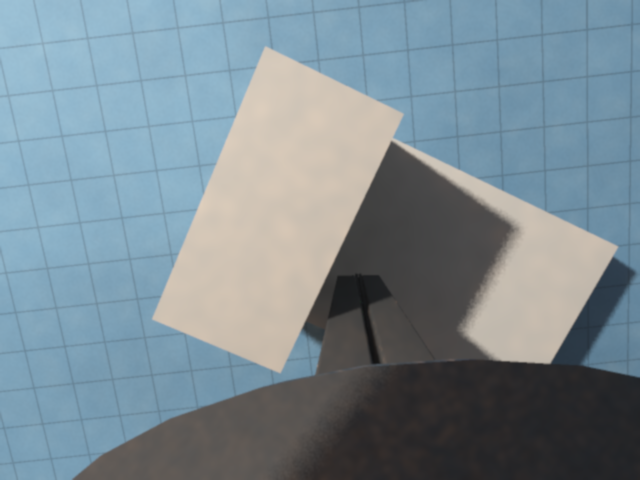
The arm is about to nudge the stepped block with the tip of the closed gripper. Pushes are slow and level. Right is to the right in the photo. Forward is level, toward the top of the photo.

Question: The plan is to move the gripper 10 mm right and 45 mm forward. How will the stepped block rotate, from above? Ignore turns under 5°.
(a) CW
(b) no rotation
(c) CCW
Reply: b

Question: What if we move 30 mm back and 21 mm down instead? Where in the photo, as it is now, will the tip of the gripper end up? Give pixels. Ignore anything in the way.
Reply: (348, 364)
